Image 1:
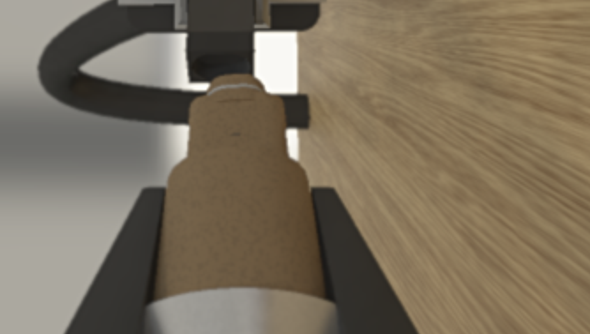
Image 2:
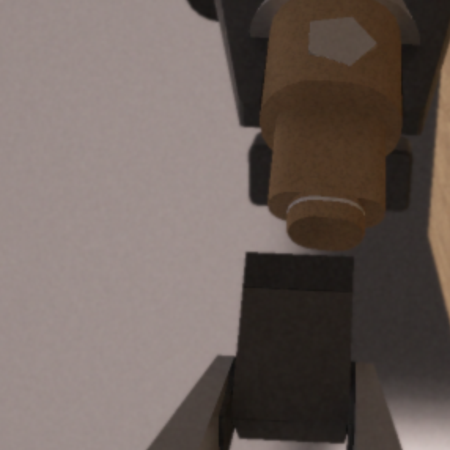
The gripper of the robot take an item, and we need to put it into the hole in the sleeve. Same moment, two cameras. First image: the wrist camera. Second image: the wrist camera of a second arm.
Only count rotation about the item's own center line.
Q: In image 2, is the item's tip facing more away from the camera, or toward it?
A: Toward

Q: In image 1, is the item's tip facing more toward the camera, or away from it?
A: Away
